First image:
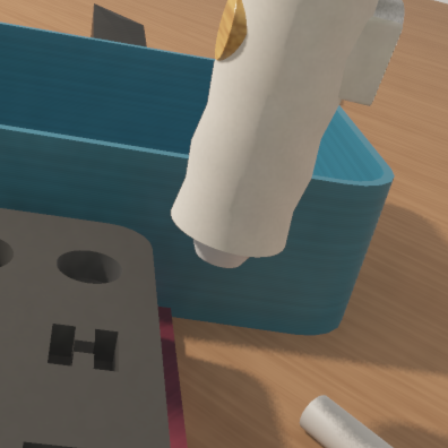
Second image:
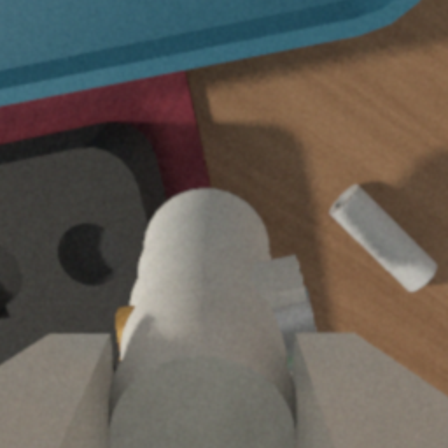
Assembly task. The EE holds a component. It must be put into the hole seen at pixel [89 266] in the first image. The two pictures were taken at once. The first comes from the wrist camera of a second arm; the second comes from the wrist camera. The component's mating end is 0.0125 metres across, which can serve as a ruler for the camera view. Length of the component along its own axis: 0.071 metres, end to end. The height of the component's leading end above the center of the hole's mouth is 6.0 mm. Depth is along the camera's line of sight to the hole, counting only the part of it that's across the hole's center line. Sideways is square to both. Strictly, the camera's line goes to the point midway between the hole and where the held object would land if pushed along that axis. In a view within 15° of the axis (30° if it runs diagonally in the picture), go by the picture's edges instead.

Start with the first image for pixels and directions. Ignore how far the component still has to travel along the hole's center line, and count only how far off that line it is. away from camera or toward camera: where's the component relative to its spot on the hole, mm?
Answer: away from camera, 4 mm
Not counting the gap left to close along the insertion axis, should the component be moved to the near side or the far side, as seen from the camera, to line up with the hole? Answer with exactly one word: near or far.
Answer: near
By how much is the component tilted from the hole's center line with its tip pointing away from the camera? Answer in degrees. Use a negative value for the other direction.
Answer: 0
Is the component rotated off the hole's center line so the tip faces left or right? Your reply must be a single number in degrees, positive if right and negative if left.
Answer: -4
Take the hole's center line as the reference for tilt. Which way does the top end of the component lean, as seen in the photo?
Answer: Right
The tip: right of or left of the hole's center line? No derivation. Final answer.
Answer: right
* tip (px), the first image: (218, 255)
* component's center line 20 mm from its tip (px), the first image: (250, 160)
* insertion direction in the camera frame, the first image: [-0.17, 0.86, 0.49]
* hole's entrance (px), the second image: (89, 255)
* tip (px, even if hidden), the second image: (207, 239)
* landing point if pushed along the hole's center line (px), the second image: (209, 229)
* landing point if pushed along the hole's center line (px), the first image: (211, 281)
